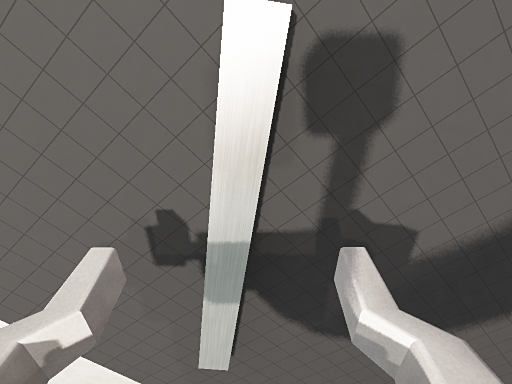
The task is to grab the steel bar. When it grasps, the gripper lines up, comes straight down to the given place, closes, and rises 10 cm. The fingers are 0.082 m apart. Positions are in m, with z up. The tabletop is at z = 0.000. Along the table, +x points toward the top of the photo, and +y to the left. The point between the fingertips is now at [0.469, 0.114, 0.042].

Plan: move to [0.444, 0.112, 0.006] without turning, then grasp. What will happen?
It's held firmly, and lifts cleanly.
